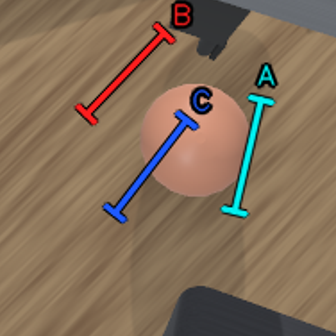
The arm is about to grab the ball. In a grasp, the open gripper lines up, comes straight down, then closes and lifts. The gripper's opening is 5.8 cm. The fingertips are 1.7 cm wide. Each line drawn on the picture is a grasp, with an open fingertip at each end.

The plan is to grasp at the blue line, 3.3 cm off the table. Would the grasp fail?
Yes.
